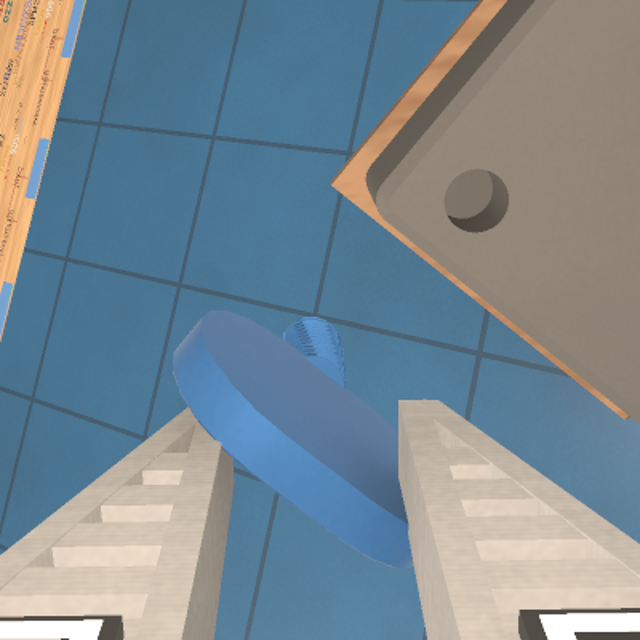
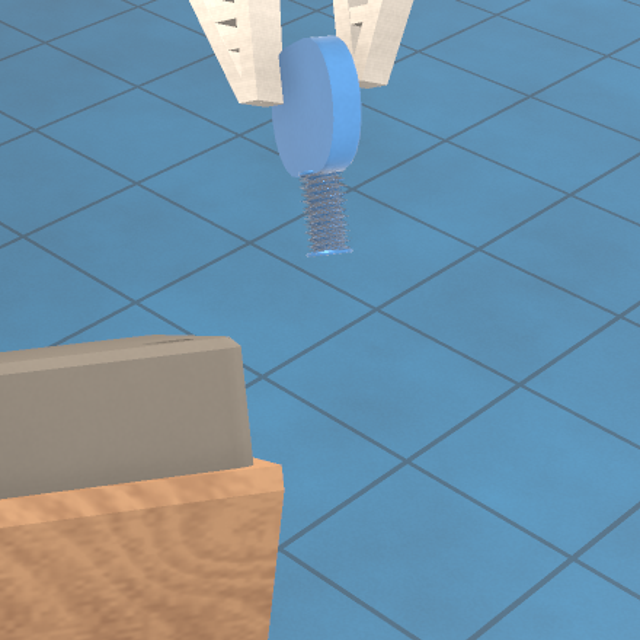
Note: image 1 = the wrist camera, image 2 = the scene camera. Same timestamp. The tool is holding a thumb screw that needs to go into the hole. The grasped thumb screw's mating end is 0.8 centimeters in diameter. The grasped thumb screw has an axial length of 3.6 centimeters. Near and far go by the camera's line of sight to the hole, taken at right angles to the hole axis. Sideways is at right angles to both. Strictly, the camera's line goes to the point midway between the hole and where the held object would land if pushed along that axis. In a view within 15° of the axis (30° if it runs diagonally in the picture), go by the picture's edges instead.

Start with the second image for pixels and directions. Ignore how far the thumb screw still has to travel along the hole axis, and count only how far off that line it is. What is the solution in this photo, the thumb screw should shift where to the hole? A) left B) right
A

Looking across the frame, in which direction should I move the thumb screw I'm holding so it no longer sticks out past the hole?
To the left.

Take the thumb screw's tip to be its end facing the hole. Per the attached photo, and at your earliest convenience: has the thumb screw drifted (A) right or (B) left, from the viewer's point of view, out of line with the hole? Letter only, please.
A
